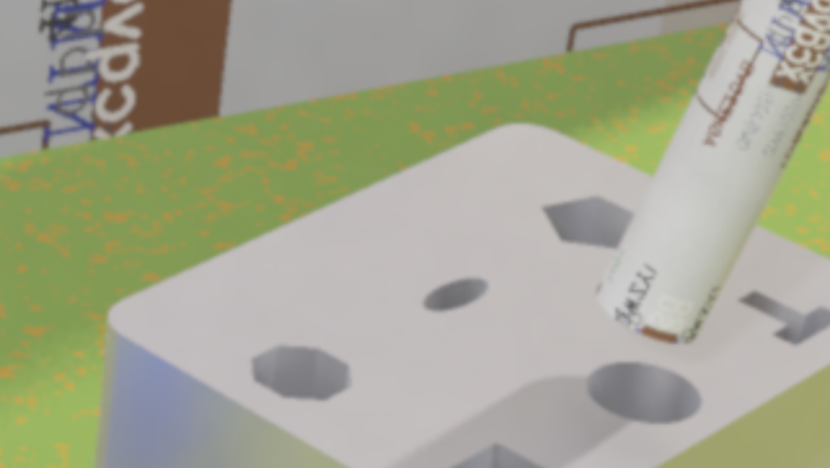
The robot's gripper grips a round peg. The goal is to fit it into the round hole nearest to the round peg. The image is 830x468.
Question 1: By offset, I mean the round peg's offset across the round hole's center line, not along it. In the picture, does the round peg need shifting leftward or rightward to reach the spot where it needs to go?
It needs shifting rightward.

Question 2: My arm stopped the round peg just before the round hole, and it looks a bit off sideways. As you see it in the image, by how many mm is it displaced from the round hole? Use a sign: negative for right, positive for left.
+2.3 mm

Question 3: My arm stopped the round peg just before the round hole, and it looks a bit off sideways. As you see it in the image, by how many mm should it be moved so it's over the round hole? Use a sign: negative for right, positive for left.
-2.3 mm

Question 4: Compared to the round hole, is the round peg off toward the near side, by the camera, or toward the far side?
Toward the far side, 3.1 mm.

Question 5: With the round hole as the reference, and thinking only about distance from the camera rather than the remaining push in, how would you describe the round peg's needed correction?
Closer to the camera

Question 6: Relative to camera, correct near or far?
Near

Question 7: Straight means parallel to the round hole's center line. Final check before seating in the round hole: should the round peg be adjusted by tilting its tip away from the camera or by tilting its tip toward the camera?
It should be adjusted by tilting its tip 6° away from the camera.

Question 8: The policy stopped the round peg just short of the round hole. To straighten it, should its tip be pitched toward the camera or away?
Its tip should be pitched away from the camera.

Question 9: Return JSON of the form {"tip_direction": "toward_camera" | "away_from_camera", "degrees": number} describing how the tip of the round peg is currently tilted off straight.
{"tip_direction": "toward_camera", "degrees": 6}

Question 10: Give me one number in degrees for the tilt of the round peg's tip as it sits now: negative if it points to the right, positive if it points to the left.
+14°
